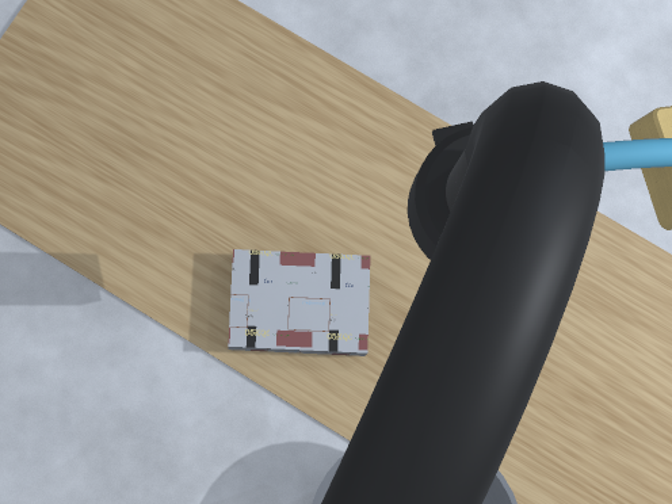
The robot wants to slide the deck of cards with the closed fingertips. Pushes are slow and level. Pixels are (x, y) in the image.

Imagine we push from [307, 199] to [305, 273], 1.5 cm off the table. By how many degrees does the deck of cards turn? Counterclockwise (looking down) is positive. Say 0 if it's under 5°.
0
